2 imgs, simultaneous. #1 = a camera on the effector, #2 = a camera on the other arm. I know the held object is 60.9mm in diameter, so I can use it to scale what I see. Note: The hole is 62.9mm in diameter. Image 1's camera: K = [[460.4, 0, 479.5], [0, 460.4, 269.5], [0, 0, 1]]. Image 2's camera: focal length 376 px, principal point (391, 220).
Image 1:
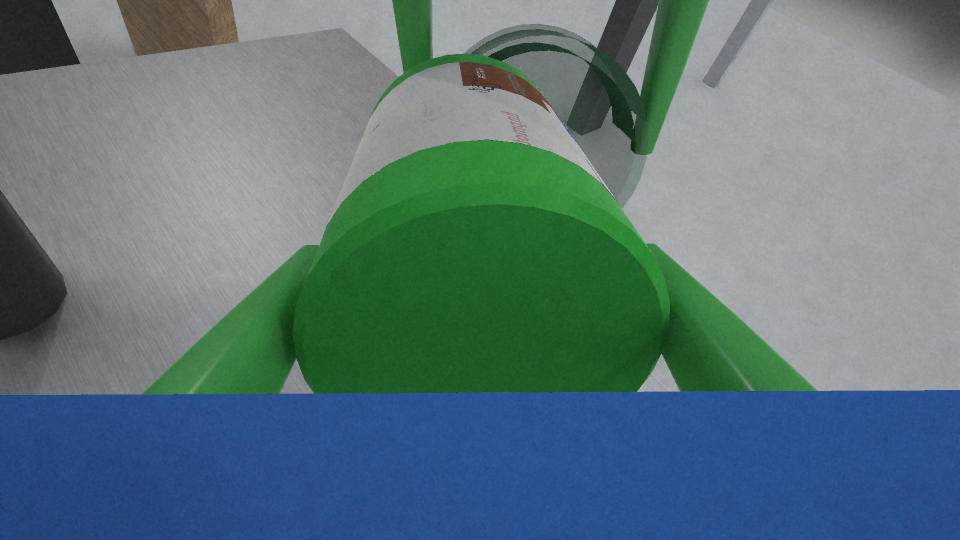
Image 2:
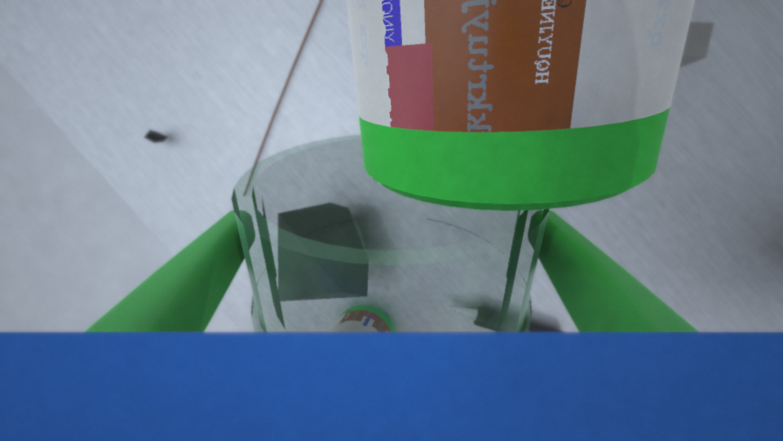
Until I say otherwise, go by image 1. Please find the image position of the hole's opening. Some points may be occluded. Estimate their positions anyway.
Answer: (538, 157)
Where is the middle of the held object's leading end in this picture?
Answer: (463, 156)
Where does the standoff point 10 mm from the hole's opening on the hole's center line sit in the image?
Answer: (541, 166)
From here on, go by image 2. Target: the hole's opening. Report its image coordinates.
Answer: (391, 176)
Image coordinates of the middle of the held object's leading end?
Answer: (496, 161)
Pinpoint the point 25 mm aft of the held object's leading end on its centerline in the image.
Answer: (501, 41)
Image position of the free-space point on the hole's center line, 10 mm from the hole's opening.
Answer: (391, 134)
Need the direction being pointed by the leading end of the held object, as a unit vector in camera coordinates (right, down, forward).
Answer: [0.07, 0.91, 0.41]
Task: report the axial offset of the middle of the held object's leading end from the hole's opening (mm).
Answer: 3.7 mm
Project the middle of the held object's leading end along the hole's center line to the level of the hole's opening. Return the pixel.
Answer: (494, 176)
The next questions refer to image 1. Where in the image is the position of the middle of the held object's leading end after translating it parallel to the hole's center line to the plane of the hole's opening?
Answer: (464, 153)
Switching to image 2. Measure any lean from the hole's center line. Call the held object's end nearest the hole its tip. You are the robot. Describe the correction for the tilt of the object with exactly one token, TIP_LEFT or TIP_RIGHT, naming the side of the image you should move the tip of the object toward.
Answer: TIP_LEFT
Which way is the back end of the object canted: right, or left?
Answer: It's canted left.
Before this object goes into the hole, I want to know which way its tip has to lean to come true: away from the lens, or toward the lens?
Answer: Away from the lens
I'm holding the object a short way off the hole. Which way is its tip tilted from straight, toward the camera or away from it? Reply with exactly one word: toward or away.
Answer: toward
